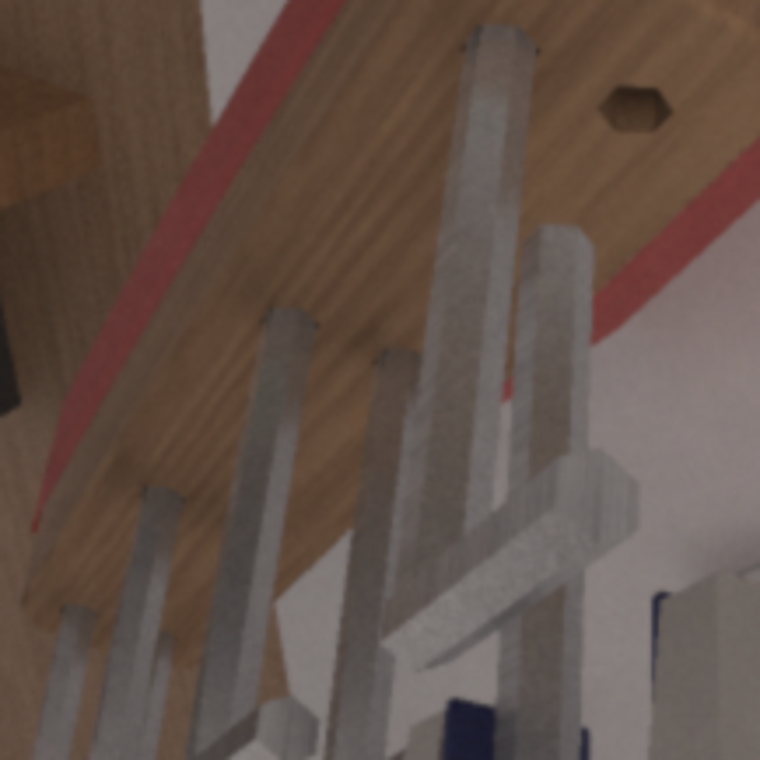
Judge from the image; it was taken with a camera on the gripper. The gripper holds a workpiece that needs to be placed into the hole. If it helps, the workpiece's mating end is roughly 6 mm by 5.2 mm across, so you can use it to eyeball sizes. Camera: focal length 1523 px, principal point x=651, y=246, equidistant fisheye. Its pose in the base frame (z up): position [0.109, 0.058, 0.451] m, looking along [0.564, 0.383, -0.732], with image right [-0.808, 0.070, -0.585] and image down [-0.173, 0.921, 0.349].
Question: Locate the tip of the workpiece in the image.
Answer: x=557, y=240

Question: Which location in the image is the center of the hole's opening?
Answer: x=635, y=110

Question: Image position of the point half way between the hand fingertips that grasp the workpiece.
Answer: x=617, y=669

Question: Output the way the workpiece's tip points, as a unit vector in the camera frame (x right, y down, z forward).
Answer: [0.00, -0.81, 0.59]

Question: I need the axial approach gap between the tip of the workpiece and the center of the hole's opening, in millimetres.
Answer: 13.2

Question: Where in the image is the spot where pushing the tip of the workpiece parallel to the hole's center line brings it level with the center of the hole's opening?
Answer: x=566, y=125

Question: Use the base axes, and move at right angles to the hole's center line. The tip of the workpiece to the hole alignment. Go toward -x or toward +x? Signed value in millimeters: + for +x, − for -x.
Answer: -5.8

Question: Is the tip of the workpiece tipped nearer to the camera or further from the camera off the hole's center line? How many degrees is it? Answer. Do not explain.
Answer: 2° nearer

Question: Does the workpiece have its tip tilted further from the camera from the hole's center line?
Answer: no

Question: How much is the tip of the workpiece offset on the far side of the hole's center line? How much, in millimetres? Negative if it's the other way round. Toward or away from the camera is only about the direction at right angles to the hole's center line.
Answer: 2.5

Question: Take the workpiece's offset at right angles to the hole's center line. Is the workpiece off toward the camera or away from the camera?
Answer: away from the camera

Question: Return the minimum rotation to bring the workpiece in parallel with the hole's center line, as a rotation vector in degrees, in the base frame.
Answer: [2, 1, 1]

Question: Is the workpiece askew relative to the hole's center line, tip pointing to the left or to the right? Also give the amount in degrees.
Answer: 1° left

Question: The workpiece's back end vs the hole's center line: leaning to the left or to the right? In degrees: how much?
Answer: 1° right

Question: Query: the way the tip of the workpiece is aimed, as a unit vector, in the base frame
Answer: [0.47, -0.52, -0.71]

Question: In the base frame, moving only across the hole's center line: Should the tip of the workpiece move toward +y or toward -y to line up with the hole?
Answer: -y

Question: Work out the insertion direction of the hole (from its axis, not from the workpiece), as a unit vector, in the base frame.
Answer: [0.47, -0.49, -0.74]

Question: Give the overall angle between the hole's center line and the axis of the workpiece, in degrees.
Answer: 2
